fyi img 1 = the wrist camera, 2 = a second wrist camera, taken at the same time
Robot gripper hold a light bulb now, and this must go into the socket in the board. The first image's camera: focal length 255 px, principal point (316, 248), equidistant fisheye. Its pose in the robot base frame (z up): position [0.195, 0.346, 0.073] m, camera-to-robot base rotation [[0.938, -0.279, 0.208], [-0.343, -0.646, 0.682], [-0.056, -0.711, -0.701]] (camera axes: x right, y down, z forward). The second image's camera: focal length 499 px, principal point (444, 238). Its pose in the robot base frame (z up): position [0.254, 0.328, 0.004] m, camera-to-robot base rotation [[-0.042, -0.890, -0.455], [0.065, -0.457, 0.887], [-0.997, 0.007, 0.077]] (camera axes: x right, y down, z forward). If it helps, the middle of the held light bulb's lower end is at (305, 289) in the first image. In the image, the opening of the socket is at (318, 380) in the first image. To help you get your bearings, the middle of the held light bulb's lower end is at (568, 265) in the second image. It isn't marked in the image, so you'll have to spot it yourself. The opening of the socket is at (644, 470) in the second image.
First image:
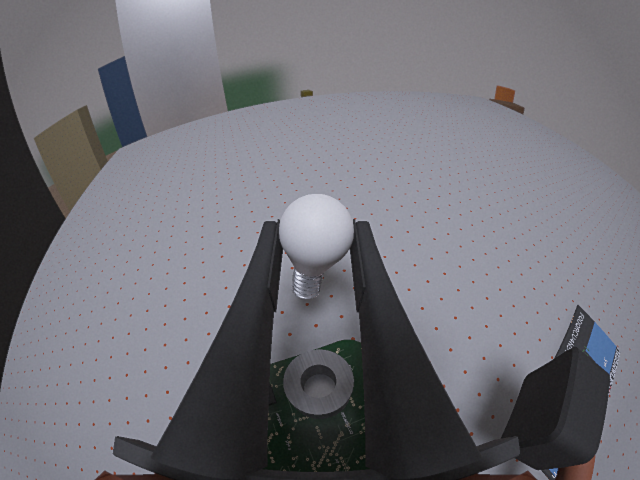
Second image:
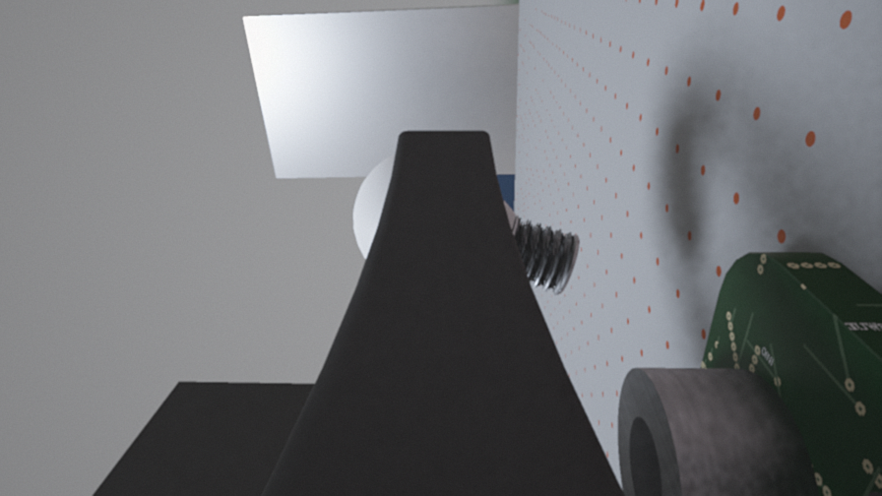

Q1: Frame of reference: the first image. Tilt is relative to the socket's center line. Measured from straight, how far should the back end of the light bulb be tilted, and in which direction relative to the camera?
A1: 11°, toward the camera
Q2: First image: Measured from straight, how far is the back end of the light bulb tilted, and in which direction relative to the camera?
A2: 11°, away from the camera
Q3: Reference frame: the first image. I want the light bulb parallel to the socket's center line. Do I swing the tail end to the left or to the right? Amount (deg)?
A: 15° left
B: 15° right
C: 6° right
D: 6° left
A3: A
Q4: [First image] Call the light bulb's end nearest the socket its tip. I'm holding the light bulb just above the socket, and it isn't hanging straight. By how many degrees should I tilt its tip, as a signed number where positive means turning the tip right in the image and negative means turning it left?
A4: 15°
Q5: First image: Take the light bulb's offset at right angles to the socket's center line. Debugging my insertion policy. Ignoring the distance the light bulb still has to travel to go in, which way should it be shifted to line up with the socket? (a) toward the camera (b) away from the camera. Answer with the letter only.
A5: a
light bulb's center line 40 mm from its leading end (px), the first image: (322, 197)
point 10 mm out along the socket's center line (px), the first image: (316, 372)
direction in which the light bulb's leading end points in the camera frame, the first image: [-0.17, 0.84, 0.51]
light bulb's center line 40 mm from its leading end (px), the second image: (361, 198)
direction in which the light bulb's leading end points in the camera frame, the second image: [0.95, 0.31, -0.06]
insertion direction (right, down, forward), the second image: [1.00, -0.01, -0.08]
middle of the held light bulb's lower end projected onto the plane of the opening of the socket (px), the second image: (592, 265)
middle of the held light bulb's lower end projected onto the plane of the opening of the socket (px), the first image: (306, 295)
